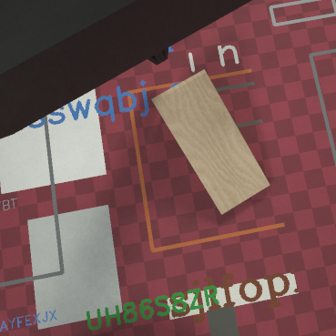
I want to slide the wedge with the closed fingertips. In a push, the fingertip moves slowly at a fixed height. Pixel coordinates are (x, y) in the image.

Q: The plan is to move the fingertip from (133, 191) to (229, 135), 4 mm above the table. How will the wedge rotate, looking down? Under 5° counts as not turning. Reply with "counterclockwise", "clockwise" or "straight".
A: counterclockwise
